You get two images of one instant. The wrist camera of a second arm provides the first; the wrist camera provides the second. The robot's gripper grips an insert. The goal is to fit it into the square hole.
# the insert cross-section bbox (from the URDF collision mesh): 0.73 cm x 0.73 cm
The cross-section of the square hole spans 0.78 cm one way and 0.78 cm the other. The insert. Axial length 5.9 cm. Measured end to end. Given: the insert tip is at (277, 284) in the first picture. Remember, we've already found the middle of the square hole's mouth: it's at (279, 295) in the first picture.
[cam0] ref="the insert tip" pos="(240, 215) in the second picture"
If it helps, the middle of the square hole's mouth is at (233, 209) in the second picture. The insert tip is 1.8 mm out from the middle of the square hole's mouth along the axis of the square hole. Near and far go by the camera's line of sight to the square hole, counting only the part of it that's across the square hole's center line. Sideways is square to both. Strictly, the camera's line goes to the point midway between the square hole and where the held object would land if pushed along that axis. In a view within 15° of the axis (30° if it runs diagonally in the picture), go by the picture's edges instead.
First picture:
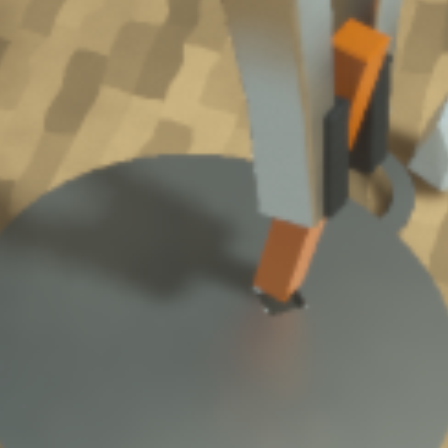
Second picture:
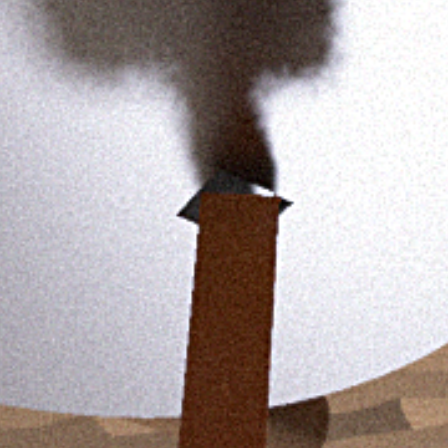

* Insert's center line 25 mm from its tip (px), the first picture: (307, 195)
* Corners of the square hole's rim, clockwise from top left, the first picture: (253, 286), (287, 276), (305, 304), (270, 315)
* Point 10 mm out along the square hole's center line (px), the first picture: (290, 262)
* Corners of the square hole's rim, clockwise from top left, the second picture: (219, 171), (289, 203), (247, 243), (179, 214)
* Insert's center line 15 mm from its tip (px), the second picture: (230, 349)
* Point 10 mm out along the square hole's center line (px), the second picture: (227, 295)
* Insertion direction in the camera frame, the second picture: [0.06, -0.90, 0.43]
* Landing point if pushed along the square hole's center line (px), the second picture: (241, 200)
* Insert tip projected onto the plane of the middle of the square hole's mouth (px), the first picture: (275, 289)
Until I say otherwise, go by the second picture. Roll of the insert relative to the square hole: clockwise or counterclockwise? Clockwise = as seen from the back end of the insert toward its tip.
Counterclockwise
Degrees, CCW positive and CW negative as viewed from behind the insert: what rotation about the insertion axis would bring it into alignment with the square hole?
-31.5°
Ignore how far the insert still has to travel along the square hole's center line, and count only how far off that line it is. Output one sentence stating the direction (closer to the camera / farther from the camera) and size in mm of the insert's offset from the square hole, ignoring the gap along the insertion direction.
The insert is 1.4 mm closer to the camera.
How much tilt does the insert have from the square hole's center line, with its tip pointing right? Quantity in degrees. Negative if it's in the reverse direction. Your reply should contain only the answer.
0.0
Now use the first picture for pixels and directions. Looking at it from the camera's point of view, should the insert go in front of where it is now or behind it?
front
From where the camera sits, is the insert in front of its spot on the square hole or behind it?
behind
